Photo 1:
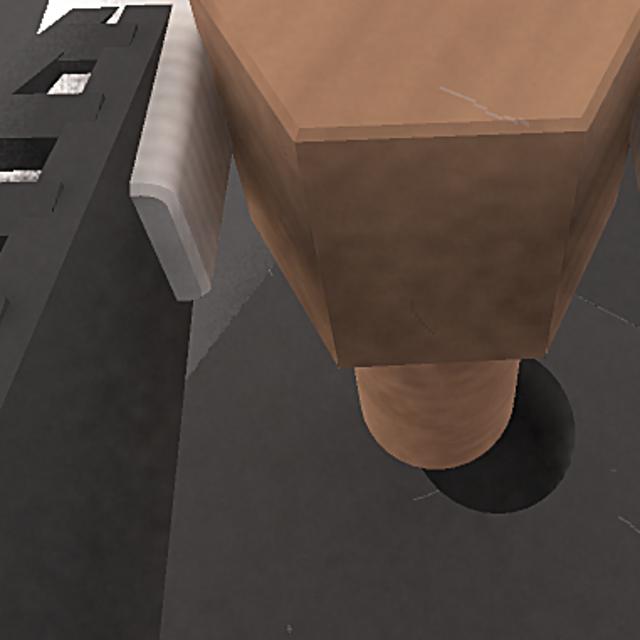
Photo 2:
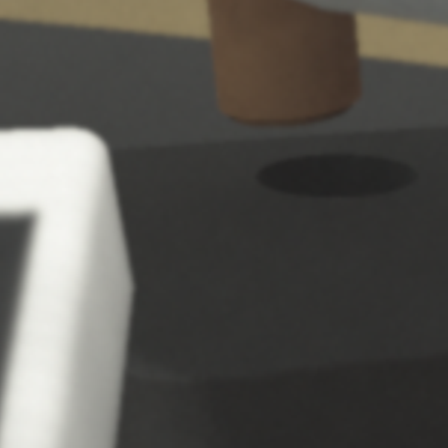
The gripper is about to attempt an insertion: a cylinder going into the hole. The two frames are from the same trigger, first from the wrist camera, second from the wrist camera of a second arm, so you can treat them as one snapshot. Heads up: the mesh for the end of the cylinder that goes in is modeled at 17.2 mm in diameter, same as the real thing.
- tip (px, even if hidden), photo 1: (437, 393)
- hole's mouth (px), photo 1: (493, 424)
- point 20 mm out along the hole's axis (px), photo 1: (519, 354)
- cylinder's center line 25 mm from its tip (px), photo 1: (436, 285)
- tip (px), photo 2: (291, 108)
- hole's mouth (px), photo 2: (336, 174)
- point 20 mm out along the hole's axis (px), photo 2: (336, 15)
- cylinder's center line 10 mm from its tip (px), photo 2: (283, 27)
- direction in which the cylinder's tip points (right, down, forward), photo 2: [0.07, 0.91, 0.41]
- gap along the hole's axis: 9.6 mm
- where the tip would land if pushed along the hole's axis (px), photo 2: (292, 187)
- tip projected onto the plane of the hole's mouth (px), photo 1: (429, 425)
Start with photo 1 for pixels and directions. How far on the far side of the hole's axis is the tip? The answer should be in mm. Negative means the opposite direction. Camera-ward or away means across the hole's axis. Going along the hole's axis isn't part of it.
-2.7
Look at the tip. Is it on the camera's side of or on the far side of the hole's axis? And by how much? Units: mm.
2.7 mm to the camera's side
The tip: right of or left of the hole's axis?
left
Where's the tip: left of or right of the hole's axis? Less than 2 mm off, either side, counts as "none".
left
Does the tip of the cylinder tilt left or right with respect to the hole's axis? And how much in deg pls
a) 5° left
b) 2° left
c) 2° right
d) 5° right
d
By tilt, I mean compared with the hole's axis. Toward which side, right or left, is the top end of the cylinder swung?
left
